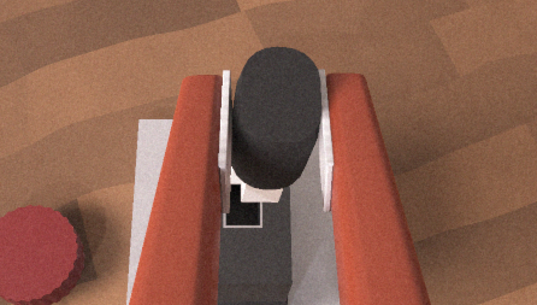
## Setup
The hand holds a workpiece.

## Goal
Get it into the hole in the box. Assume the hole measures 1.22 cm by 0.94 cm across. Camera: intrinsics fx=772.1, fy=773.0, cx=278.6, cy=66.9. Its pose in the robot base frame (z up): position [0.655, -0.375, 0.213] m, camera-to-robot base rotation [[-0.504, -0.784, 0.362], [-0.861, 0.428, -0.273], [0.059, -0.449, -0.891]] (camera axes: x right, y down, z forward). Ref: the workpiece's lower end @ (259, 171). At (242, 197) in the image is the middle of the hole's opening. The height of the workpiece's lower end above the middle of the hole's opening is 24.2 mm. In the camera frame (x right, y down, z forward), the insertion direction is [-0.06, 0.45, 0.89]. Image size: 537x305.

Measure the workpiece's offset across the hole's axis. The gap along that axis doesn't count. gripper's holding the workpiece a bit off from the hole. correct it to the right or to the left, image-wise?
to the left

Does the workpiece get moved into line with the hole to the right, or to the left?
left

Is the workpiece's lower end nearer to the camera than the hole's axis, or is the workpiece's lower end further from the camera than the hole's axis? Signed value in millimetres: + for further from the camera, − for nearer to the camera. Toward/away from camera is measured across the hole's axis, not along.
-2.4

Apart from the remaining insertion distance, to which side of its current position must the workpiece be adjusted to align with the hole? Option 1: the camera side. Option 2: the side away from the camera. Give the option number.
2

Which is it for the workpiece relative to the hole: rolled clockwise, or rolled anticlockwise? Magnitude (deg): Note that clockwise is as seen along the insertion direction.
0°

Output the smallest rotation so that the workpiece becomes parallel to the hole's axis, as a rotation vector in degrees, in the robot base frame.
[-3, 2, 0]

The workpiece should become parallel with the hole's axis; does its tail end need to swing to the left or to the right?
left

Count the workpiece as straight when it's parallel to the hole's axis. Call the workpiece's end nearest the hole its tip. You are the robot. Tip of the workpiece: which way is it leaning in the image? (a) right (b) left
b

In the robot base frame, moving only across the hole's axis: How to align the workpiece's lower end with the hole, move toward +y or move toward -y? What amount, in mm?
1.0 mm +y

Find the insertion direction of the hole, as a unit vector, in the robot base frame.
[0.00, 0.00, -1.00]
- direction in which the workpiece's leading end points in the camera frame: [-0.11, 0.44, 0.89]
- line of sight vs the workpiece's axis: 19°
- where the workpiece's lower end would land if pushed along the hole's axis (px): (255, 209)
